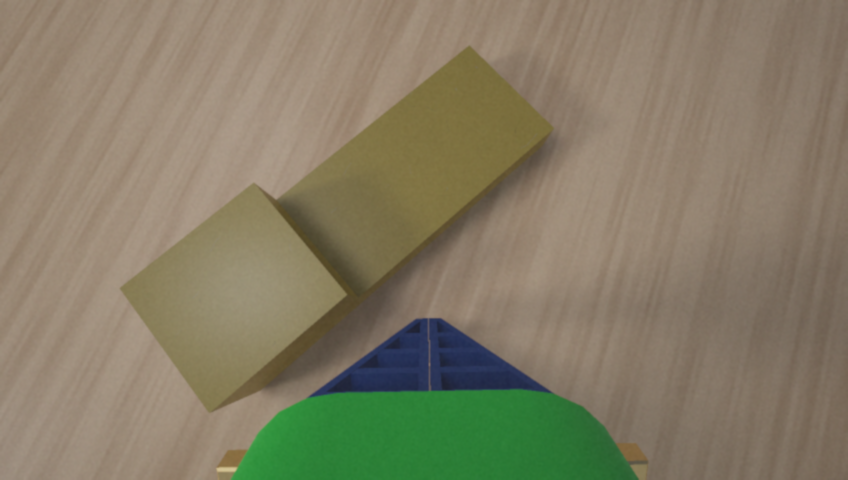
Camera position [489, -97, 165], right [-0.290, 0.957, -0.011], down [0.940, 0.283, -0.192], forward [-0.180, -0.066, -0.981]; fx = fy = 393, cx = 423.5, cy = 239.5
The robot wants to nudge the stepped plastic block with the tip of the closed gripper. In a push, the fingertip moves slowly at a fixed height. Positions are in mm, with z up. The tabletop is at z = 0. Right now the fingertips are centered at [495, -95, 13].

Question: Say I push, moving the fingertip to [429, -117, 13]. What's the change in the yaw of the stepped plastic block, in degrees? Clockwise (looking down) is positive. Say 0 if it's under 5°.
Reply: -21

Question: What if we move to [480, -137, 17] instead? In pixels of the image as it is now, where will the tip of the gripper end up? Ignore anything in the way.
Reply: [337, 264]

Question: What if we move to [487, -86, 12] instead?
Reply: [458, 320]
